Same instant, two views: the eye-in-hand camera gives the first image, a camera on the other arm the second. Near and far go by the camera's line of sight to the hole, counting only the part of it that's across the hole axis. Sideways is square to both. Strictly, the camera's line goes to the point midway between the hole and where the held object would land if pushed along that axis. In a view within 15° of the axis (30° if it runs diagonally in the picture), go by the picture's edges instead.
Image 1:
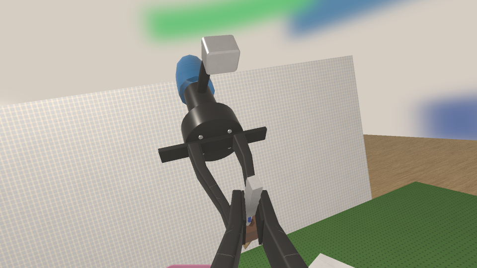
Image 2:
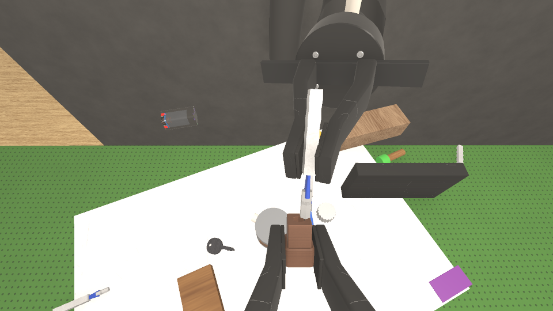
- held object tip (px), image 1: (246, 222)
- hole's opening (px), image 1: (250, 222)
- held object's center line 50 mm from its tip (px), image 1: (252, 195)
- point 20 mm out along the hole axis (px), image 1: (253, 213)
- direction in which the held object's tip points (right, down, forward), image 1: [-0.03, 0.65, 0.76]
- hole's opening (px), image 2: (299, 219)
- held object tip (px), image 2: (304, 216)
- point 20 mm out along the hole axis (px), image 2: (299, 184)
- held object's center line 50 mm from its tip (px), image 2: (312, 124)
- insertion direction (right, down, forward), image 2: [0.00, 0.97, 0.23]
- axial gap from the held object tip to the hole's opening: 2 mm
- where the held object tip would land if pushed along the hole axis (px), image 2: (304, 219)
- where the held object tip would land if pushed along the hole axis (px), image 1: (246, 222)
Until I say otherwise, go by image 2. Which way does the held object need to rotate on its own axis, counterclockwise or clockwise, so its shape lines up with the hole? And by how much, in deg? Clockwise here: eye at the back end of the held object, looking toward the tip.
Can't tell exactly from this view: somewhere between 20° clockwise and 10° counterclockwise. I'd look again from closer, or from another side.
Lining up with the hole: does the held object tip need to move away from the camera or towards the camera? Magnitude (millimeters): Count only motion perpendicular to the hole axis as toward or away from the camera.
0 mm
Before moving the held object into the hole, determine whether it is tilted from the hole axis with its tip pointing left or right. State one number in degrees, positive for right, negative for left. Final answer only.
-3
